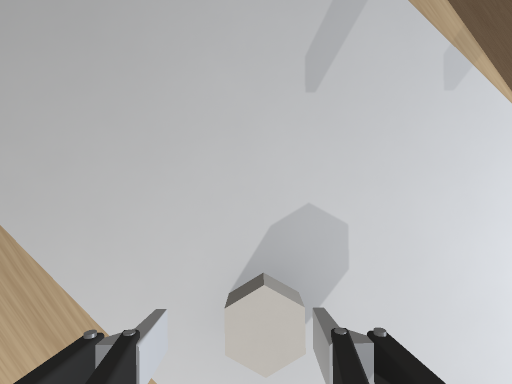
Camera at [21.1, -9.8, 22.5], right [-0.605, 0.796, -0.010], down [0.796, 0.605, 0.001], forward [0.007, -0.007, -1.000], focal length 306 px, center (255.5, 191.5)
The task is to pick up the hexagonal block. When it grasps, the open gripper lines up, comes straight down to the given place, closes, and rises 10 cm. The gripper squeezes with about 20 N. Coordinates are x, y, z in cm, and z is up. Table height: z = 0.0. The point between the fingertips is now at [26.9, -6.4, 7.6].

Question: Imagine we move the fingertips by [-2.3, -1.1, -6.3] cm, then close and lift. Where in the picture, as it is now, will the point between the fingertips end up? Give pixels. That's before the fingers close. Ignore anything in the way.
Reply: [253, 252]

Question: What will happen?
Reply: The fingers miss it, and close on air.

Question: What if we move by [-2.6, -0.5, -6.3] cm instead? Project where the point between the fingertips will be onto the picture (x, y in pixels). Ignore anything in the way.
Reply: [262, 254]

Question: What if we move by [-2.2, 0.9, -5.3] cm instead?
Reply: [275, 275]

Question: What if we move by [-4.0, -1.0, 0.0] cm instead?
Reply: [273, 251]
